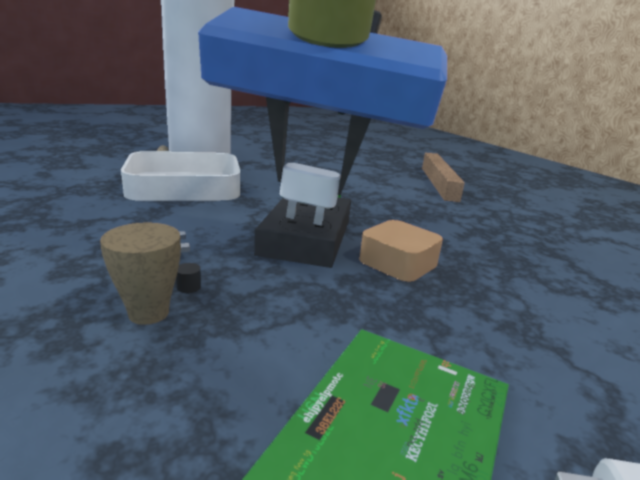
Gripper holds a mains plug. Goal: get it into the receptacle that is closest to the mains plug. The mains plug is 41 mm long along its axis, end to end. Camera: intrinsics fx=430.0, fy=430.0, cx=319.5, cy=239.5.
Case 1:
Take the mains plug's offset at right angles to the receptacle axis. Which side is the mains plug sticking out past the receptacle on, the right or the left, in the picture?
left
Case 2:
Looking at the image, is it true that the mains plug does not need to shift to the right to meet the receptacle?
No
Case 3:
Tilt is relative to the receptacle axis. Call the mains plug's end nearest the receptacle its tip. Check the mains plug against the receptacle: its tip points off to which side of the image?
Left
